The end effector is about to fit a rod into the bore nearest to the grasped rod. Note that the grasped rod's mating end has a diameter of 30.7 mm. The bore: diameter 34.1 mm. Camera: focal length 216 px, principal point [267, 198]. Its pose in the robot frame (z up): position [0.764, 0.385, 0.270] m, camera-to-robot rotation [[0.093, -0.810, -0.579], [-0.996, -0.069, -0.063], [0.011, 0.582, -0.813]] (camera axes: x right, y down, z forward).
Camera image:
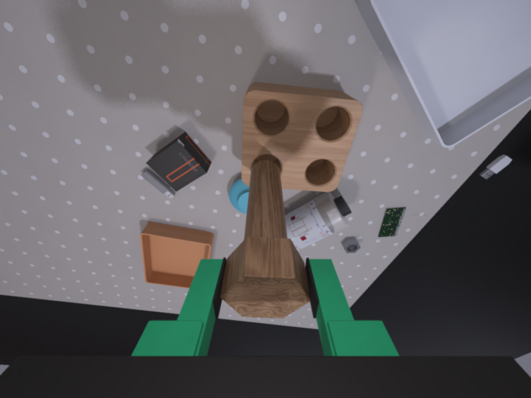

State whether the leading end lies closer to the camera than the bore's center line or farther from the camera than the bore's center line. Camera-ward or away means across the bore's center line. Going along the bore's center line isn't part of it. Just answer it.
Closer
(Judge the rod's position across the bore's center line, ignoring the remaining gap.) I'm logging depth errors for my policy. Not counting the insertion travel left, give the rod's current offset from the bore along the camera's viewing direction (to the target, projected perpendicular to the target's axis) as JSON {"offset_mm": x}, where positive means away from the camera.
{"offset_mm": -5}
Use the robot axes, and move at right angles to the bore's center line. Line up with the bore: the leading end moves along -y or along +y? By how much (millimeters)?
2 mm -y
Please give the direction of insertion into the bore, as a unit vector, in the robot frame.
[0.00, 0.00, -1.00]
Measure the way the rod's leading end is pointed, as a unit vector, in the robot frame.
[0.03, 0.00, -1.00]
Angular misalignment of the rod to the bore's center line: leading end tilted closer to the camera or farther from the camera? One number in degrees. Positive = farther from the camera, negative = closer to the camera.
-1.5
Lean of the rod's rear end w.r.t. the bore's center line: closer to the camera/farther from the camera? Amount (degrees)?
1.5 degrees farther
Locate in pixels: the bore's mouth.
[266, 169]
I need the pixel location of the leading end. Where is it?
[265, 173]
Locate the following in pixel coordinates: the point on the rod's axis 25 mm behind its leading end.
[265, 186]
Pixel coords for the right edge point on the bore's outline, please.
[281, 169]
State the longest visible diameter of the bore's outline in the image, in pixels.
30
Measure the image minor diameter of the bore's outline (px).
27
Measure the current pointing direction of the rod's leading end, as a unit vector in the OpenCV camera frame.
[-0.01, -0.60, 0.80]
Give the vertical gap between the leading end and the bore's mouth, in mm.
19
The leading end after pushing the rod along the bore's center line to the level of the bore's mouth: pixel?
[265, 164]
